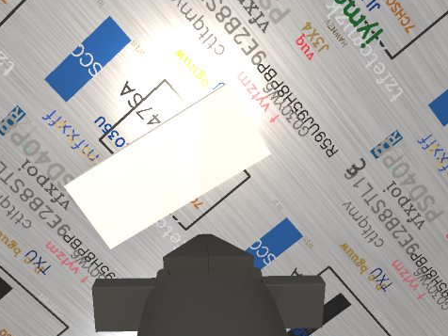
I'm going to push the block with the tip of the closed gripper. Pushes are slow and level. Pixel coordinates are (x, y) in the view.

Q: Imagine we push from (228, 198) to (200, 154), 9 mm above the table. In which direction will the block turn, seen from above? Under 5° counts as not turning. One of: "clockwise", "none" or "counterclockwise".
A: counterclockwise
